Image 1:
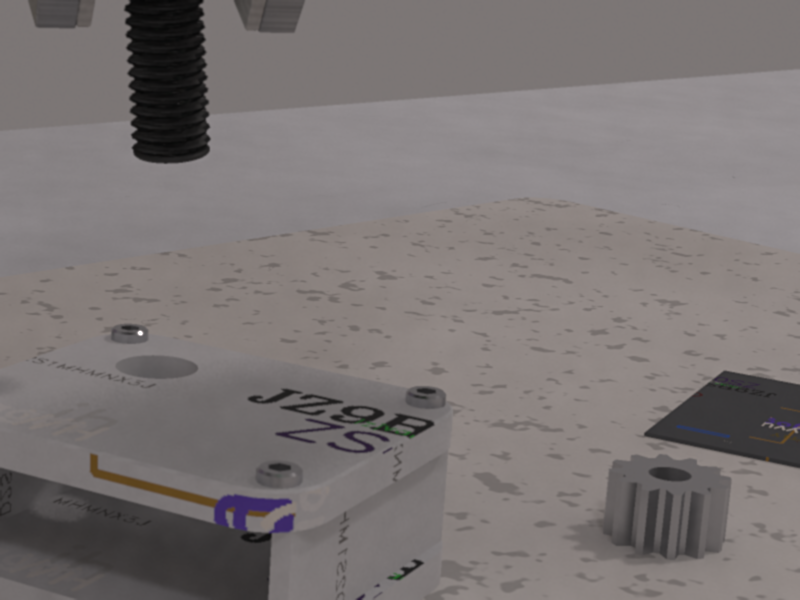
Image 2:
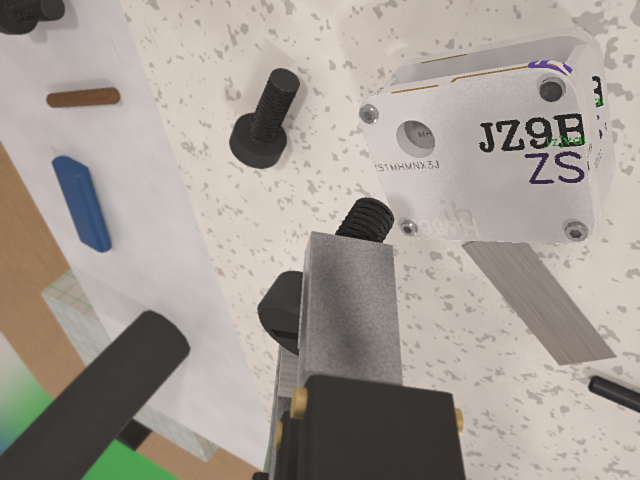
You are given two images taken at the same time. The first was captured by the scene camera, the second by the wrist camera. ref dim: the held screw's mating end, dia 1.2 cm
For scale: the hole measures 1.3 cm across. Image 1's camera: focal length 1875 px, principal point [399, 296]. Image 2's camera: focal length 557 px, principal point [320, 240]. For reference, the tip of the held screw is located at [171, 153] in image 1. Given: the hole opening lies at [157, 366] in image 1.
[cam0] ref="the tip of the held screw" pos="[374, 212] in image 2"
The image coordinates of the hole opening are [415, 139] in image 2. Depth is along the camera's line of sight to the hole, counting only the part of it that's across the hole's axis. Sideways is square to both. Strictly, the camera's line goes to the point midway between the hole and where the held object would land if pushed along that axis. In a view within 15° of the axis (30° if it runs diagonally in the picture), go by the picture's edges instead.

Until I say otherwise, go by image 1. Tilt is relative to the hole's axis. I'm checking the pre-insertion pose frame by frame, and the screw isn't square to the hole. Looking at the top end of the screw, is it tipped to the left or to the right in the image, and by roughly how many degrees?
To the left, about 5°
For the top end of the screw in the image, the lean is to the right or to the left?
left
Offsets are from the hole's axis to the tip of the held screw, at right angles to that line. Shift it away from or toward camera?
Away
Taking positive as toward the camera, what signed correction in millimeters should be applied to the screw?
-4.4 mm
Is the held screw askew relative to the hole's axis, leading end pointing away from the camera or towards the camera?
away
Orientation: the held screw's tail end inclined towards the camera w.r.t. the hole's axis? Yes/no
yes
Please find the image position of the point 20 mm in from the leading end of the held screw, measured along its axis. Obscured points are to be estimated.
[164, 22]
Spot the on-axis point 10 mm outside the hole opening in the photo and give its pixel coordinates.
[159, 305]
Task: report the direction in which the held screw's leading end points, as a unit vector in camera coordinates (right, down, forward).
[0.01, 0.93, 0.35]
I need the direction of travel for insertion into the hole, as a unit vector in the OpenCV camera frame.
[-0.07, 0.97, 0.24]
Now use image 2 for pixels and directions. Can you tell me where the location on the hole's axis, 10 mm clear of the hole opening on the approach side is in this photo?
[401, 156]
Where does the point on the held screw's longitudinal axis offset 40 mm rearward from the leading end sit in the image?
[300, 331]
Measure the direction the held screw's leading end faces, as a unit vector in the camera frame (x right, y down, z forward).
[0.48, -0.70, 0.53]
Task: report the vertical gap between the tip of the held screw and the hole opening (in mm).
34.9 mm
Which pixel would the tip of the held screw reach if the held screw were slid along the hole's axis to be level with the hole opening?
[427, 147]
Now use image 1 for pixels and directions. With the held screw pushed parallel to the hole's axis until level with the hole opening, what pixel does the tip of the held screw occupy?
[163, 375]
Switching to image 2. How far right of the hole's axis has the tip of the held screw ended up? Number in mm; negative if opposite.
4.5
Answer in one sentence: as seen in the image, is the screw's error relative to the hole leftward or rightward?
Its error is rightward.
